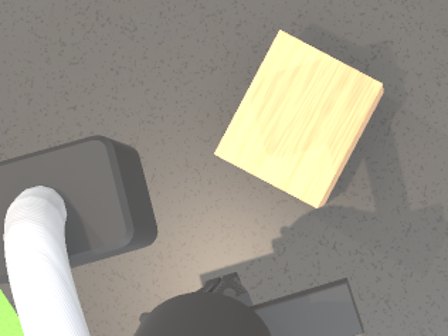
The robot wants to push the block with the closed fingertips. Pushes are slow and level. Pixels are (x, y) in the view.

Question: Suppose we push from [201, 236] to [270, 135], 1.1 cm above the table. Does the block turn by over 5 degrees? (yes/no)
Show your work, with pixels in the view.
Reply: In the view, it goes mostly up.
The center of mass is at [303, 121].
The push's line passes left of the center of mass.
Pushing up, left of the center of mass, turns it clockwise.
Answer: yes
